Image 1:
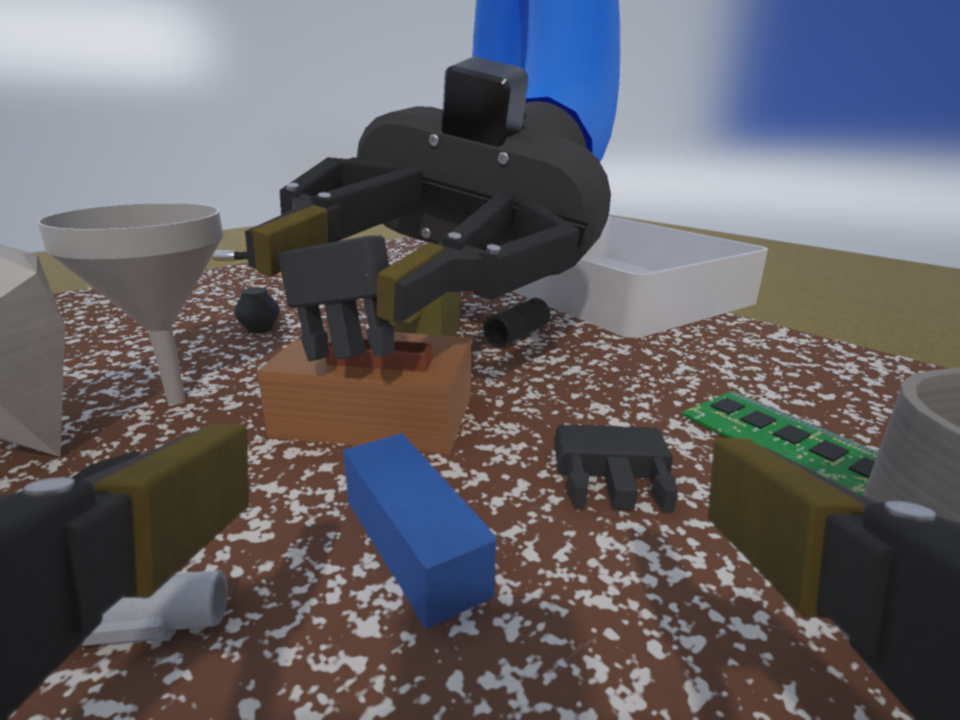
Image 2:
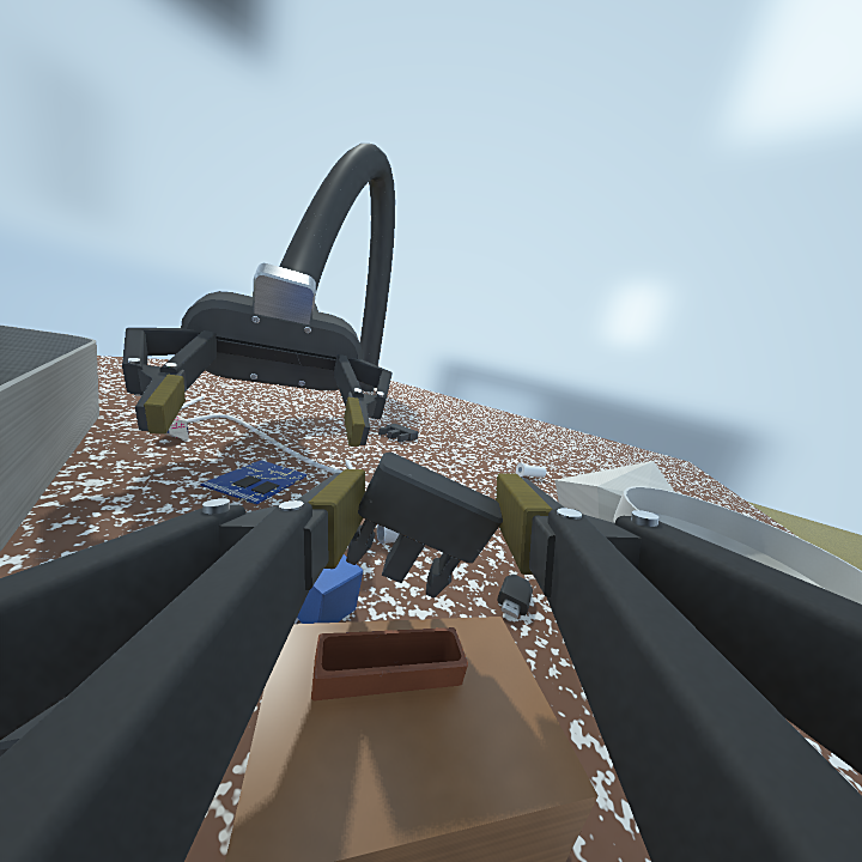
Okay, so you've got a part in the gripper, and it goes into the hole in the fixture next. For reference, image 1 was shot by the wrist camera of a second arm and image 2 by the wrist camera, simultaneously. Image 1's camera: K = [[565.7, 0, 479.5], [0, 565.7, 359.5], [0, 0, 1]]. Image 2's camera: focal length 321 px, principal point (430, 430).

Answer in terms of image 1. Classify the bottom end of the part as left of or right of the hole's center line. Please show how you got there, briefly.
Bottom at (350, 356), hole at (378, 344)
Gap along the axis ≈ 5.1 mm
Pushed straight in, it lands at (351, 370)
Its miss has a component of 28.7 px left
Scale that way ≈ 2.82 px/mm
Offset = 28.7 / 2.82 = 10.2 mm
Final answer: left
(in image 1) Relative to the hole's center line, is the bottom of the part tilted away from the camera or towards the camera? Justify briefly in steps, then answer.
If it were straight, the part would be seen about 67° from end-on
It's seen about 83° from end-on
Its rear end leans 83 - 67 = 16° away from the camera, so its bottom points towards the camera
Final answer: towards
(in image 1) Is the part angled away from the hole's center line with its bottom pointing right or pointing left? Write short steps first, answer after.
Bottom at (350, 356)
30 mm back along its center line: (333, 267)
If it were straight, that would be at (342, 269)
The difference has a component of 9.9 px left
At about 3.17 px/mm, that's 9.9 / 3.17 = 3.1 mm
Its rear end leans asin(3.1 / 30) = 6° that way, so its bottom points right
Final answer: right
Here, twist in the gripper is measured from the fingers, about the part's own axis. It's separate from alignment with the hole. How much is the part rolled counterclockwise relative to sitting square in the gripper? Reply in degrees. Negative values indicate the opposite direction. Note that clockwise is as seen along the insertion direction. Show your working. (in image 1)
Across its bottom, its midline runs from (314, 359) to (388, 353)
Square in the fingers, that would run from (313, 359) to (390, 352)
So it's rolled about 4° clockwise
Final answer: -4
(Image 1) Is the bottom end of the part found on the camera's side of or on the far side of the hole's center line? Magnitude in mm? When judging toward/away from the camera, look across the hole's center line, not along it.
camera's side, 21.4 mm
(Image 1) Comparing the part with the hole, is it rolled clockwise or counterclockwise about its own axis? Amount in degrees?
clockwise, 16 deg
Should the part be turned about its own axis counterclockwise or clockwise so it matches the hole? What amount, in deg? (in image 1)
counterclockwise, 16 deg
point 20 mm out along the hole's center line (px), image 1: (375, 294)
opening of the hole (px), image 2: (394, 648)
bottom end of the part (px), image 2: (393, 570)
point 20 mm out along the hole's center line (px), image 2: (409, 586)
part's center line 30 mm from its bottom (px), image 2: (432, 504)
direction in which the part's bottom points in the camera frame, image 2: [-0.43, 0.82, 0.37]
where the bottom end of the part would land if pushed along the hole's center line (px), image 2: (390, 583)
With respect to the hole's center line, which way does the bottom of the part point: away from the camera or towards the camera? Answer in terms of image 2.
away
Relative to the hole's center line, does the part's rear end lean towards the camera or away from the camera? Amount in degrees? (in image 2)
towards, 8 deg
